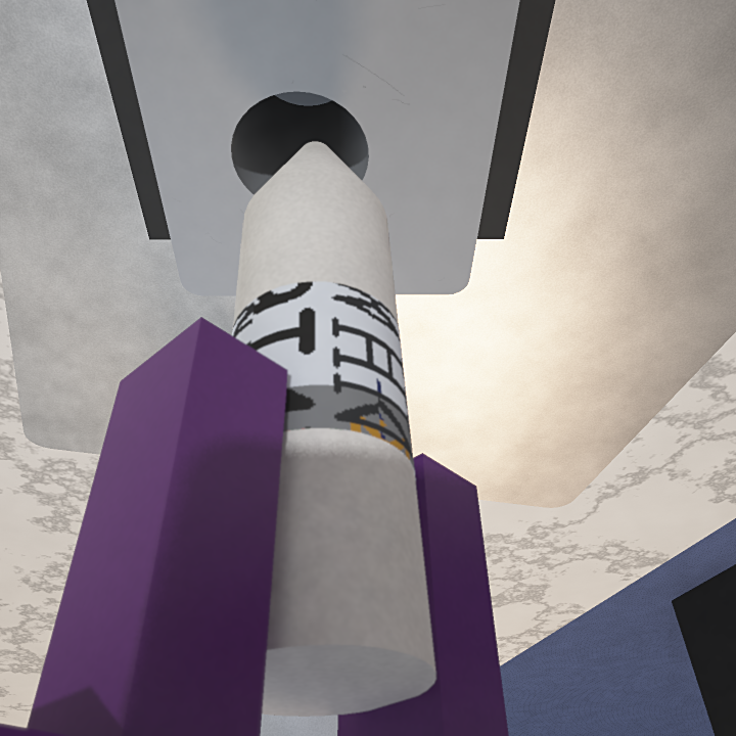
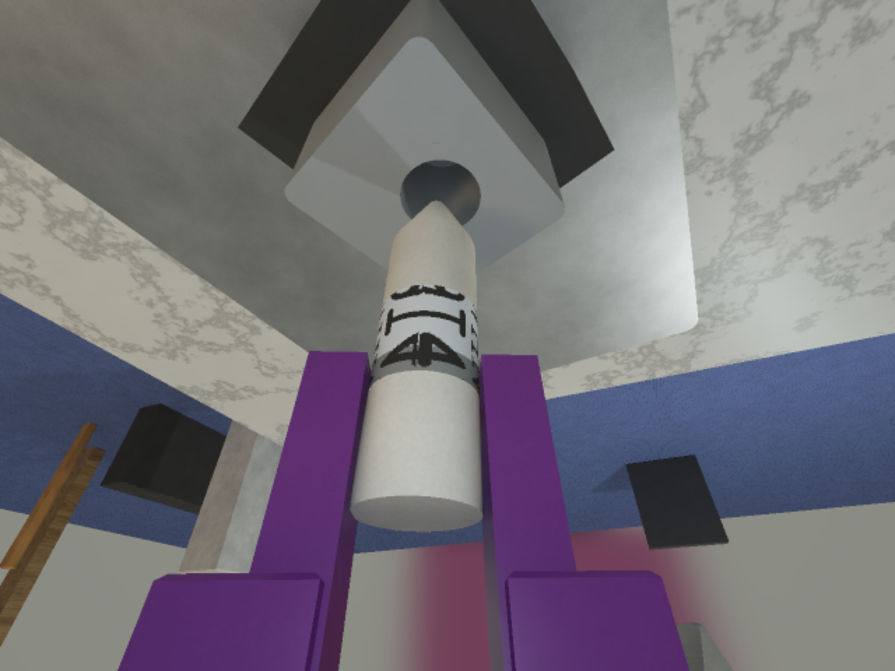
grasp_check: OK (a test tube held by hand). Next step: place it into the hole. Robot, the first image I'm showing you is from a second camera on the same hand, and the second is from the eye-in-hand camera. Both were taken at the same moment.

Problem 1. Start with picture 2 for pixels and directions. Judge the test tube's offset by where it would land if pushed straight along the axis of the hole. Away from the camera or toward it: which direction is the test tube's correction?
Toward the camera.

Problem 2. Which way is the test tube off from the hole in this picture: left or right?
left

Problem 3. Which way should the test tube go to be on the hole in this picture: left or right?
right
